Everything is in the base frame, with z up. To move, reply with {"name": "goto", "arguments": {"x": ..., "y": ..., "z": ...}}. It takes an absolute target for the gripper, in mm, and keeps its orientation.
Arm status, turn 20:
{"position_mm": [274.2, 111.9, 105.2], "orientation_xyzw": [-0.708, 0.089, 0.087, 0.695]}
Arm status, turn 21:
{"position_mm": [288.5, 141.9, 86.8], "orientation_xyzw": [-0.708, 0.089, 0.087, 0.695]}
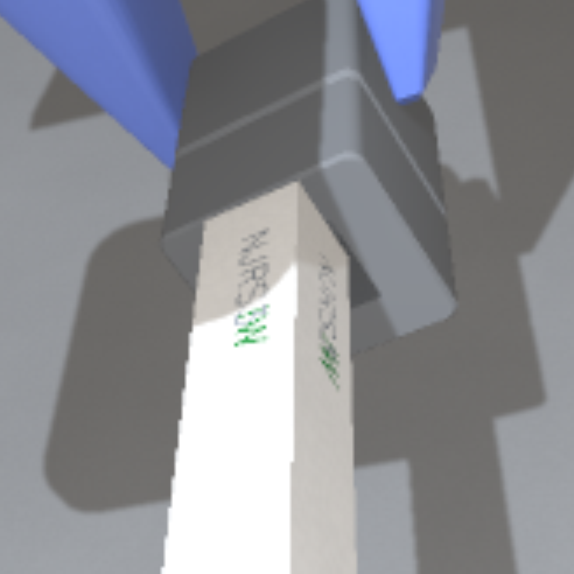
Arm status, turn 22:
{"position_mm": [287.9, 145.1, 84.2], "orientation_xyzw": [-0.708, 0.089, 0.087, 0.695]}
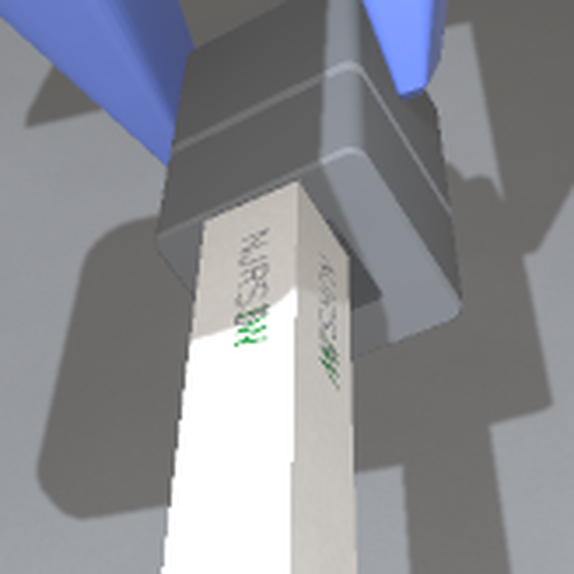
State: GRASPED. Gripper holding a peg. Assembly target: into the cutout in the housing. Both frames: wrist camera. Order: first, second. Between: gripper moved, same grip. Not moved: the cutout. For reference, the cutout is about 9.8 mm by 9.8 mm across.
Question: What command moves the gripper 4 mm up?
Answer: {"name": "goto", "arguments": {"x": 287.9, "y": 145.1, "z": 88.2}}
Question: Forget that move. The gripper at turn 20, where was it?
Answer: [274.2, 111.9, 105.2]
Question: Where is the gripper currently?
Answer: [287.9, 145.1, 84.2]
